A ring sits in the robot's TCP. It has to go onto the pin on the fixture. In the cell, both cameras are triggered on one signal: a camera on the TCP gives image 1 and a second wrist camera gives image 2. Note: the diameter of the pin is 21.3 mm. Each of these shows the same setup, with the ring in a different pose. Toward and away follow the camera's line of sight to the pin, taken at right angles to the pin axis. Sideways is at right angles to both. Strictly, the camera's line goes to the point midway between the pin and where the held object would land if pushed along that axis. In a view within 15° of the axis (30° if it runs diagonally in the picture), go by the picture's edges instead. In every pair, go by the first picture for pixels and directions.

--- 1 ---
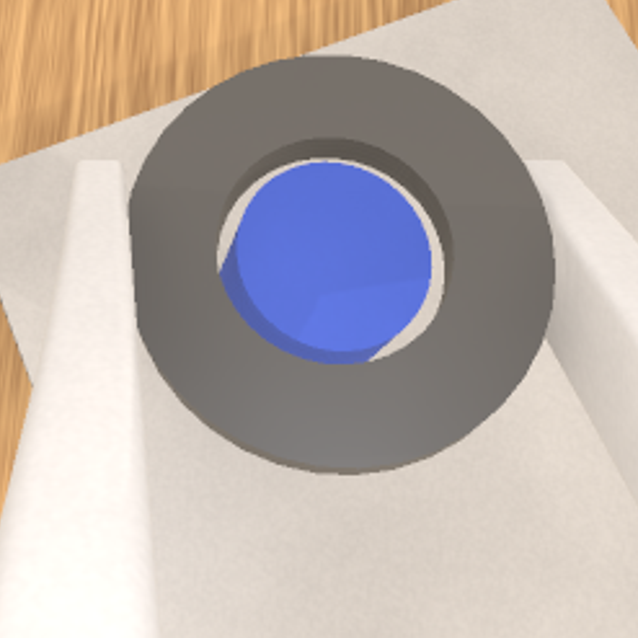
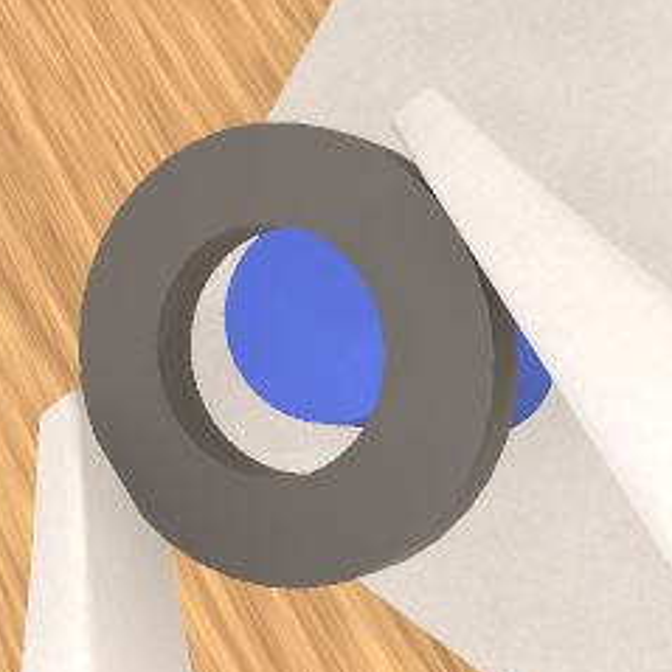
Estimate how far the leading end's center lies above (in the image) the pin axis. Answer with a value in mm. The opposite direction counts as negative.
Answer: -3.2

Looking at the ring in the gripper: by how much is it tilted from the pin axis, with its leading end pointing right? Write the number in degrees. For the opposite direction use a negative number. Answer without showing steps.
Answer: +7

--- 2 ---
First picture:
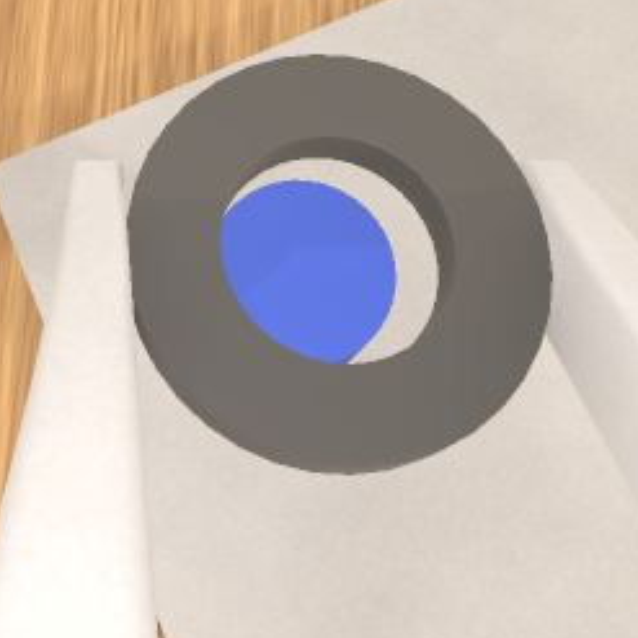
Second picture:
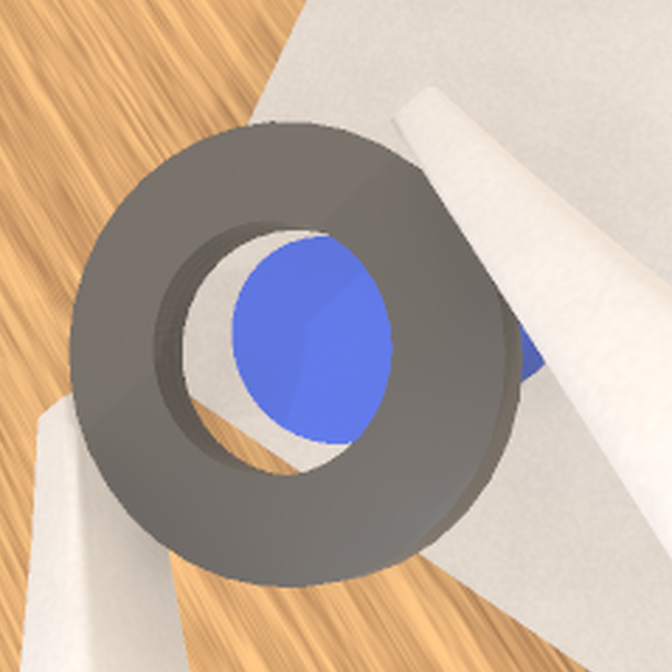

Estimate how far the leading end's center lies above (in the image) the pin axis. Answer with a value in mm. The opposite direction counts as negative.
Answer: -1.4

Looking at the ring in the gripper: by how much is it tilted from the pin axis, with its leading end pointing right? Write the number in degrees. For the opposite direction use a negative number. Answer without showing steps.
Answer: -7

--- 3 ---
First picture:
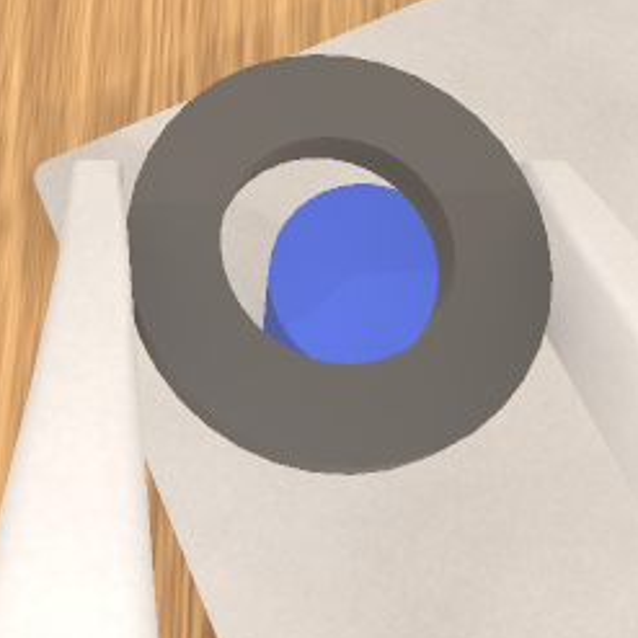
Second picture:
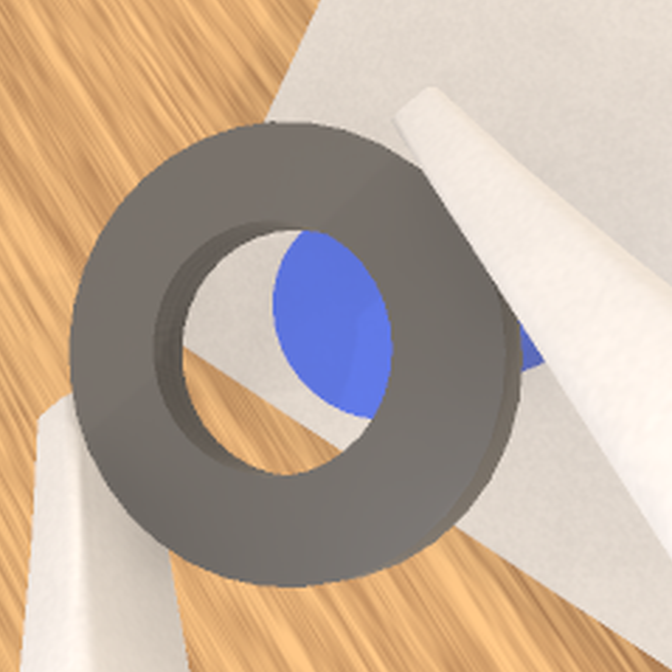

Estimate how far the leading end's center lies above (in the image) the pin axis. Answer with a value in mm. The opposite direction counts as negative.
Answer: +0.1

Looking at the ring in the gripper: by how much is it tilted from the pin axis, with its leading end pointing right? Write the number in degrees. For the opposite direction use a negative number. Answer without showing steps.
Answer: -8

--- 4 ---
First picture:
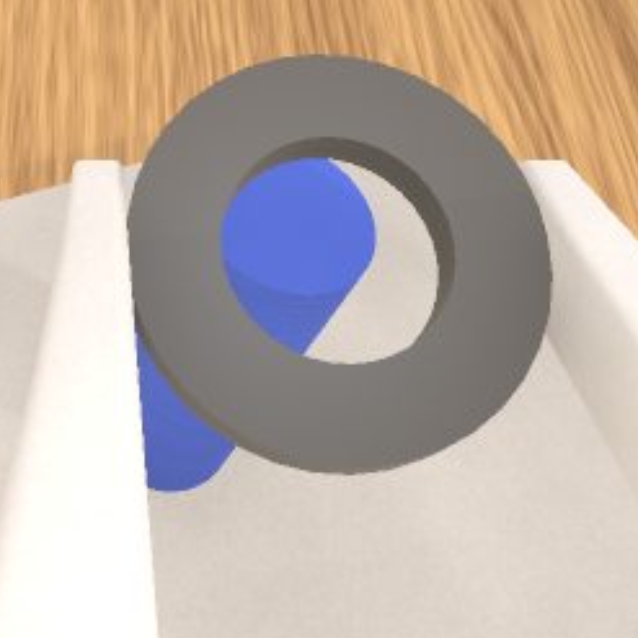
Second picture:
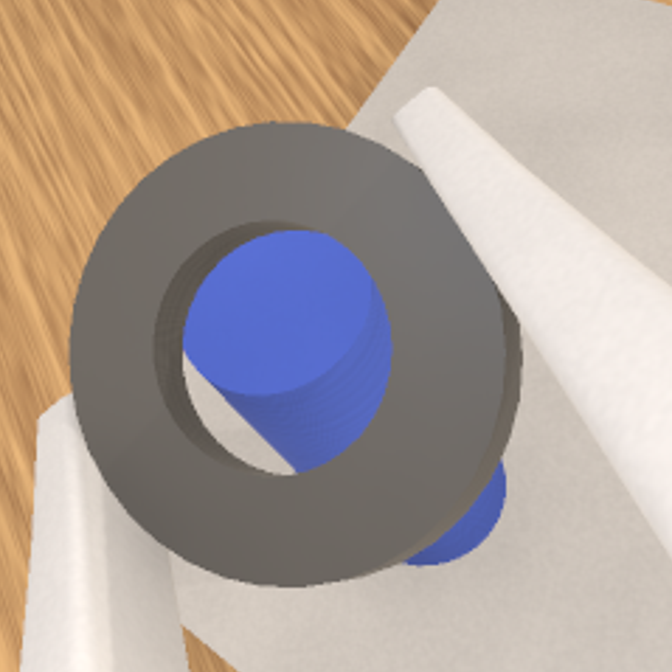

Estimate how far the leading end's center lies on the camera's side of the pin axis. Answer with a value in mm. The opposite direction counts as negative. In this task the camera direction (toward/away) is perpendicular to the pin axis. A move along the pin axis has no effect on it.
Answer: +9.7

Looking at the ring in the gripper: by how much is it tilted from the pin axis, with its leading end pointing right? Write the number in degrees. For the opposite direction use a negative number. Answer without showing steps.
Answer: +1

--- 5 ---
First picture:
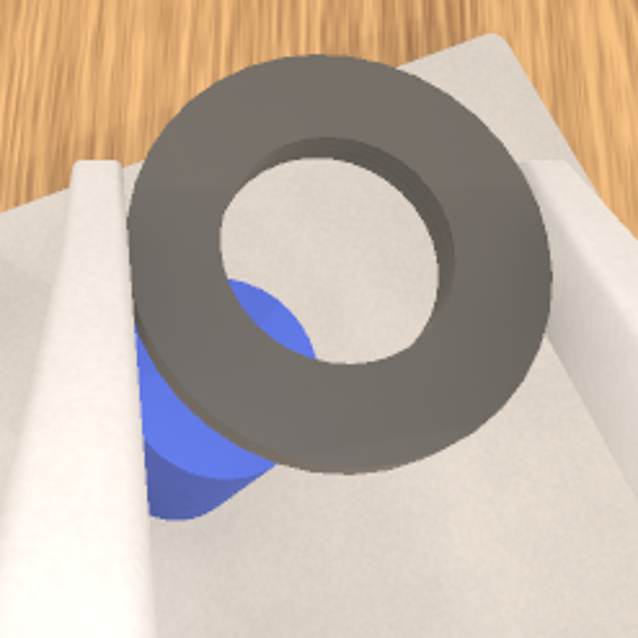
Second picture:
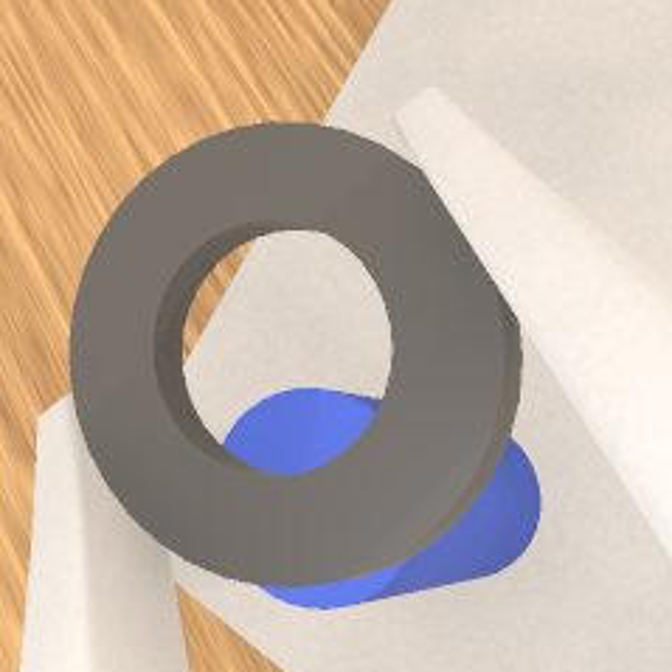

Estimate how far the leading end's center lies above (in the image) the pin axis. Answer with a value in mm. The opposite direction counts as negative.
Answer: +9.3

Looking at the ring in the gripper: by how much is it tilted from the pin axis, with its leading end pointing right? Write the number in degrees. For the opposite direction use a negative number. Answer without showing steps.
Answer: +1

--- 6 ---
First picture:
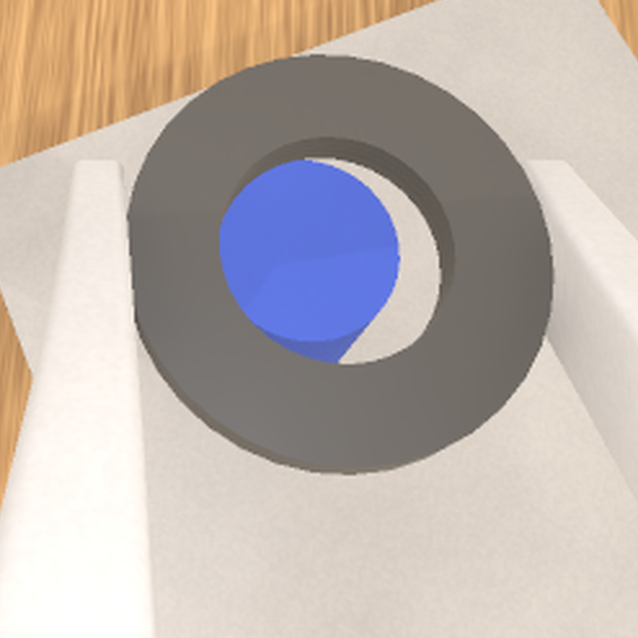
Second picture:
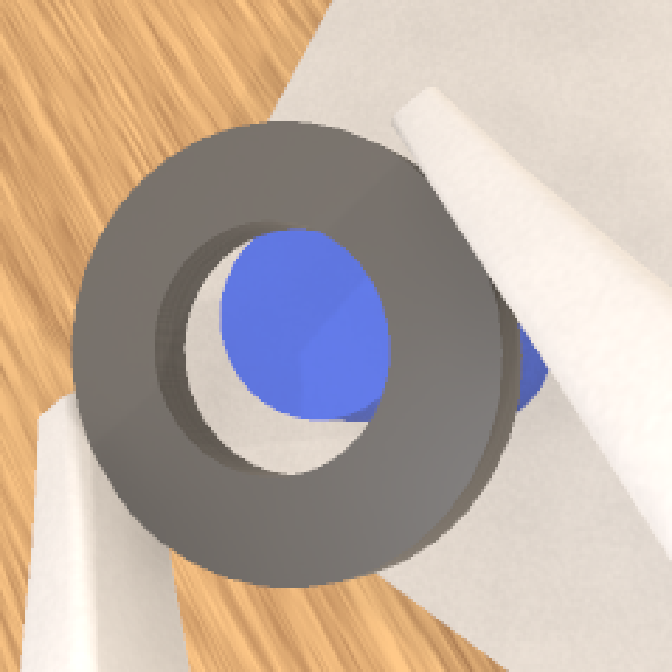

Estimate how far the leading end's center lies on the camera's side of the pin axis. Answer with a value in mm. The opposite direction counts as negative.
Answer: +4.6

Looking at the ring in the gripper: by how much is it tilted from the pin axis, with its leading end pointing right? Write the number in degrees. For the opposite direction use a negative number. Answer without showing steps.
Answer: 0
